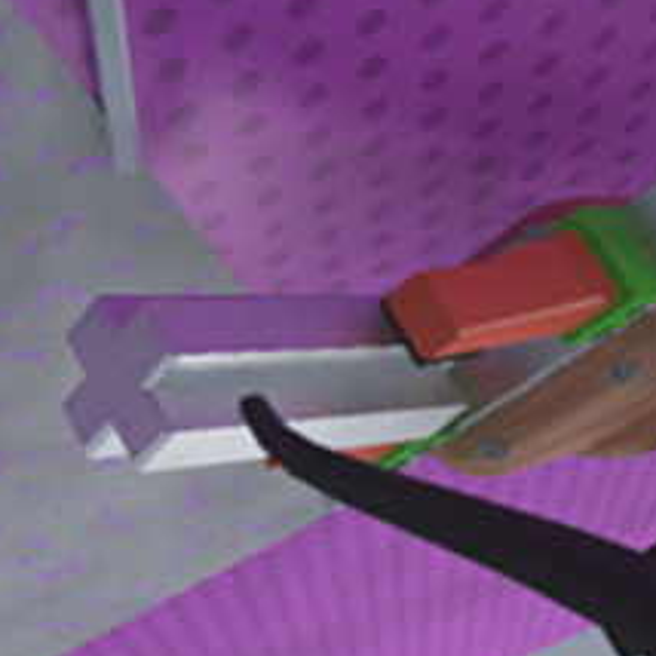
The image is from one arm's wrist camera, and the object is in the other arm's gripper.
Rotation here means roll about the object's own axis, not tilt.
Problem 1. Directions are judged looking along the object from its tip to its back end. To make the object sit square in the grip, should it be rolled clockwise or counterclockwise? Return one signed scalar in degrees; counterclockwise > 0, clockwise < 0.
-6

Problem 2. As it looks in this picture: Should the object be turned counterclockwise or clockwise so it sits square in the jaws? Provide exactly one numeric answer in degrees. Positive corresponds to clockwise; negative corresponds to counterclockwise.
6

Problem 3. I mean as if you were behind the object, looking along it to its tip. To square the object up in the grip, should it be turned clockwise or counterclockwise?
Counterclockwise
